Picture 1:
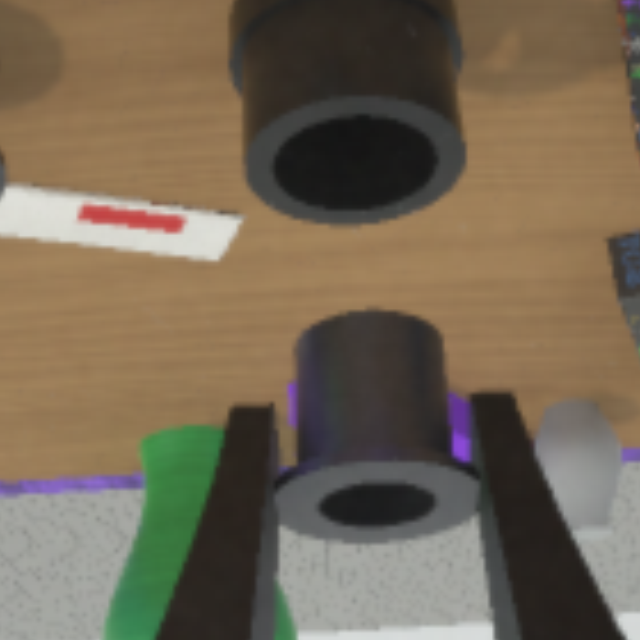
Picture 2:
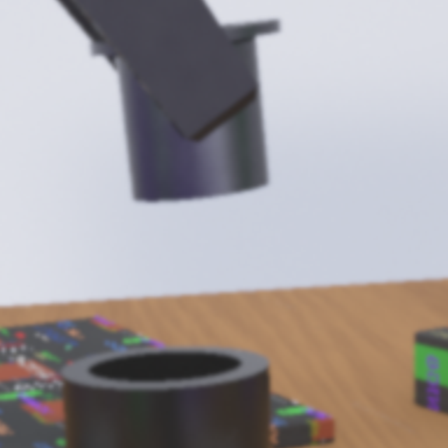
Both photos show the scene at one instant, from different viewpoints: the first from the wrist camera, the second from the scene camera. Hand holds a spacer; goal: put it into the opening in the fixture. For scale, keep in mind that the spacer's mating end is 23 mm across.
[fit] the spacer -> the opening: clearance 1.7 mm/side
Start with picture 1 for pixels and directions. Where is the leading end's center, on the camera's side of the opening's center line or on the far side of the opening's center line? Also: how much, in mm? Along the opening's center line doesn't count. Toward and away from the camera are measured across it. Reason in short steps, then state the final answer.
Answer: Picture 1: leading end at x=368, y=349, opening at x=355, y=166
Picture 2: leading end at x=200, y=190, opening at x=164, y=366
Let g be the gap along the axis, d the offset away from picture 1's camera, and s the offset to the right in picture 1
s ≈ -0.3 mm
In picture 1 it looks 28.0 mm out along the axis: 0.81 g + 0.58 d = 28.0
In picture 2 it looks 7.3 mm across the axis (right is positive): 0.99 d - 0.12 s = 7.3
Solving: g = 29.3 mm, d = 7.3 mm
Answer: far side, 7.3 mm
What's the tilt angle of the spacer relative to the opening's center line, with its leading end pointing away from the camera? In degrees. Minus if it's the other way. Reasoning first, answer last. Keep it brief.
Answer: If it were straight, the spacer would be seen about 64° from end-on
It's seen about 60° from end-on
Its rear end leans 64 - 60 = 4° towards the camera, so its leading end points away from the camera
Answer: +4
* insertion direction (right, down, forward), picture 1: [-0.05, -0.95, 0.32]
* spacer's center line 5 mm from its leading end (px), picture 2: x=197, y=160
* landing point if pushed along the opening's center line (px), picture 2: x=207, y=363
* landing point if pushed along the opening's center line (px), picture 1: x=355, y=191
